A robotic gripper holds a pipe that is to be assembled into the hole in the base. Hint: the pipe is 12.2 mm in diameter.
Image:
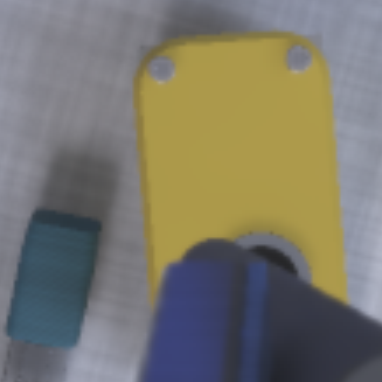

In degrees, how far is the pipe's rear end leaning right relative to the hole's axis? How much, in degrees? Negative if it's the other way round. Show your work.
Tip at (215, 278)
50 mm back along its center line: (263, 318)
If it were straight, that would be at (205, 323)
The difference has a component of 58.4 px right
At about 8.66 px/mm, that's 58.4 / 8.66 = 6.7 mm
Its rear end leans asin(6.7 / 50) = 8° that way, so its tip points left
Final answer: 8

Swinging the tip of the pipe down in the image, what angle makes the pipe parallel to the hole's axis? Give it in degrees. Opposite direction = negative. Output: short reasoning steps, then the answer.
Tip at (215, 278)
50 mm back along its center line: (263, 318)
If it were straight, that would be at (205, 323)
The difference has a component of 4.0 px up in the image
At about 8.59 px/mm, that's 4.0 / 8.59 = 0.5 mm
Its rear end leans asin(0.5 / 50) = 1° that way, so its tip points down in the image
Final answer: -1

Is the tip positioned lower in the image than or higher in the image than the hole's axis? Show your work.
Tip at (215, 278), hole at (260, 284)
Gap along the axis ≈ 34.7 mm
Pushed straight in, it lands at (220, 257)
Its miss has a component of 27.3 px up in the image
Scale that way ≈ 5.71 px/mm
Offset = 27.3 / 5.71 = 4.8 mm
Final answer: Higher

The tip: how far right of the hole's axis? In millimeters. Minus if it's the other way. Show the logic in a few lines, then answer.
Tip at (215, 278), hole at (260, 284)
Gap along the axis ≈ 34.7 mm
Pushed straight in, it lands at (220, 257)
Its miss has a component of 39.9 px left
Scale that way ≈ 5.76 px/mm
Offset = 39.9 / 5.76 = 6.9 mm
Final answer: -6.9

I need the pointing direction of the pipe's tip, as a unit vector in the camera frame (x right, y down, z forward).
[-0.24, 0.00, 0.97]

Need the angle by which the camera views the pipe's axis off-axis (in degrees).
8°

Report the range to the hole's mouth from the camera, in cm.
25.4 cm

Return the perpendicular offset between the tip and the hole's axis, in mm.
8.4 mm
